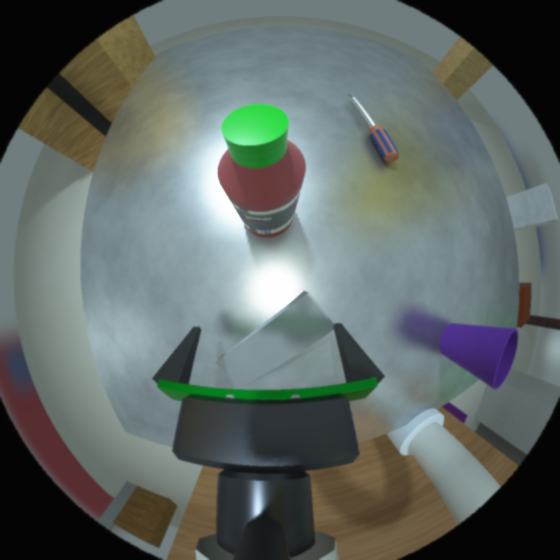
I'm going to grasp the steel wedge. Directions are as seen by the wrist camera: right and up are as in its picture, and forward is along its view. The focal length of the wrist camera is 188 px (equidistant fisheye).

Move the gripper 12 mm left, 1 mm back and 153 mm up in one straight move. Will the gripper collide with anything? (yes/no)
yes

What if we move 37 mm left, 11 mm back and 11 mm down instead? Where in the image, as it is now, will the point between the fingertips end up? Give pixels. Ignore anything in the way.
(213, 345)

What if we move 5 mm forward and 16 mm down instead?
(266, 346)
